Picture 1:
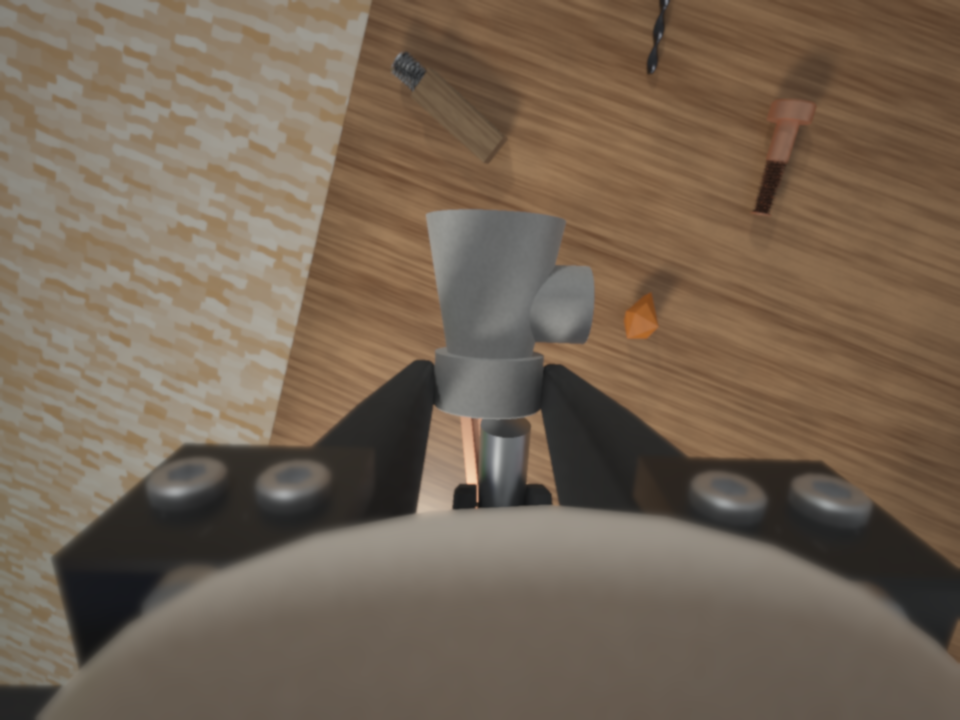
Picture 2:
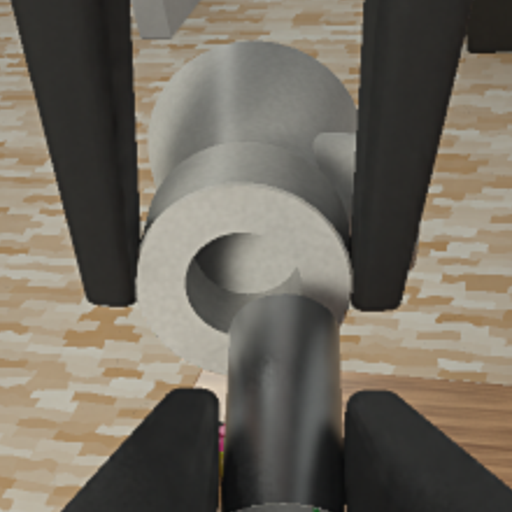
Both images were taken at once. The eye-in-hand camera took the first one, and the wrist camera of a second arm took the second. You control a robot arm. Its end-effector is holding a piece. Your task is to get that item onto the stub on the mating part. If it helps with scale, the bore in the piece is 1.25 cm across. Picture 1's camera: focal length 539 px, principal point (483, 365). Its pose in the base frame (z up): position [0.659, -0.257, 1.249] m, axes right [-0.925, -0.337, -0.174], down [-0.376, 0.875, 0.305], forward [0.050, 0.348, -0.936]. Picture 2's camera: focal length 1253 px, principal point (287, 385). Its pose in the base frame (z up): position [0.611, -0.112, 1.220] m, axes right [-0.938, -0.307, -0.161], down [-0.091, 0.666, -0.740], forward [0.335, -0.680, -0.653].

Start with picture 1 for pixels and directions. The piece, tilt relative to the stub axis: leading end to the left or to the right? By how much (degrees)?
0.0 degrees

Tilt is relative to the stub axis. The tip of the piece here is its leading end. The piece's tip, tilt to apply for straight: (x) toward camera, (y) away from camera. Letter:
y

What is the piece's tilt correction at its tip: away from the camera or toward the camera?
The tip needs 14.7° away from the camera.

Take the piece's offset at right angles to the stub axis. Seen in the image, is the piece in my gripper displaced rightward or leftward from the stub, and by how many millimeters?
Leftward, 4.4 mm

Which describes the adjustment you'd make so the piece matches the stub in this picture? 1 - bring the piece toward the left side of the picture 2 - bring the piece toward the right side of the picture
2

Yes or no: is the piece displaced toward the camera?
Yes
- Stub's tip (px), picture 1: (505, 424)
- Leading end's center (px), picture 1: (487, 405)
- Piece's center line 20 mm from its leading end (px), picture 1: (491, 314)
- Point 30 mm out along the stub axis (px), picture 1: (513, 296)
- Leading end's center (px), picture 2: (243, 285)
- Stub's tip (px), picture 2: (284, 334)
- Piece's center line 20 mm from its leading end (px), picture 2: (250, 208)
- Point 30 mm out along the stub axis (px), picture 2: (286, 160)
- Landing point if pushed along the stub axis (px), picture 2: (241, 322)
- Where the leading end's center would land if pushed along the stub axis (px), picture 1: (486, 427)

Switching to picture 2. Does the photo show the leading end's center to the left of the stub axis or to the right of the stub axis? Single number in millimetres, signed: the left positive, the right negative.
4.5

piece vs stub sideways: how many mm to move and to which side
4.5 mm, right
